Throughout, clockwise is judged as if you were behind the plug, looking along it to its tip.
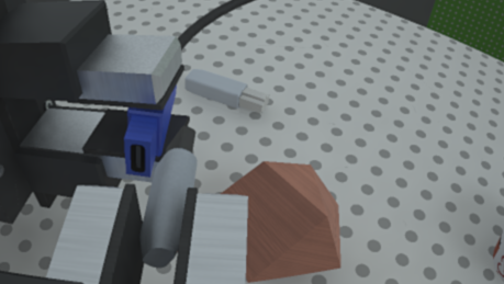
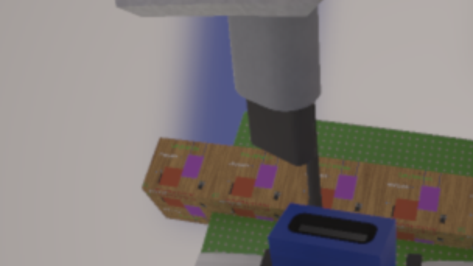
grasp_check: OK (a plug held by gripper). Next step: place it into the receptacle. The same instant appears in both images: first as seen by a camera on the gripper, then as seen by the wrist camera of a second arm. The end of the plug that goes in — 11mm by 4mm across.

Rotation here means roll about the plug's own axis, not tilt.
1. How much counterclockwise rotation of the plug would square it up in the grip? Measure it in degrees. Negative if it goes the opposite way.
30
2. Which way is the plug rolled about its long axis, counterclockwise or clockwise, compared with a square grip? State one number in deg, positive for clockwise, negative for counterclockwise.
30
